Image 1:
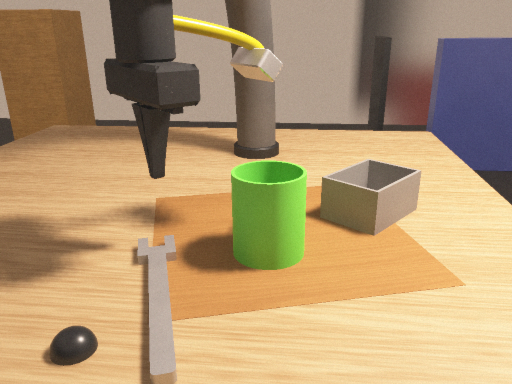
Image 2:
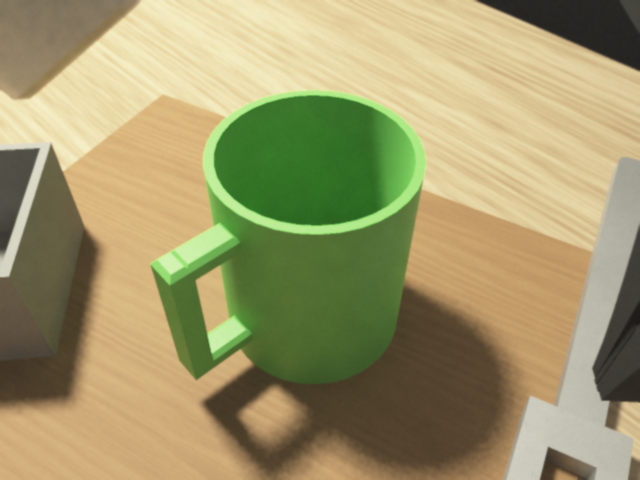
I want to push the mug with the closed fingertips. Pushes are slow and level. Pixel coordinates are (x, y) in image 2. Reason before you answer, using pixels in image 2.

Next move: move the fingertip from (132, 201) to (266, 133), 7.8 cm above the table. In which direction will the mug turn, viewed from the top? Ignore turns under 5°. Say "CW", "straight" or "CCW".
Center of mass: (302, 259)
Looking along the push, its line passes 3.7 cm left of the center of mass.
Pushing on the left turns it clockwise.
Answer: CW
